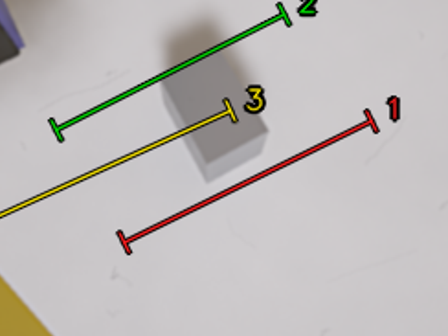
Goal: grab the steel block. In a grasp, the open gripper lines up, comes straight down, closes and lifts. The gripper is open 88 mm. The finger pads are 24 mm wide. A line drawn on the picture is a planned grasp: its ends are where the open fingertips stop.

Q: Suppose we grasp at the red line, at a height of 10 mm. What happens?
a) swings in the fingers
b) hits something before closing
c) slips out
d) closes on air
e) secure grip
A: e
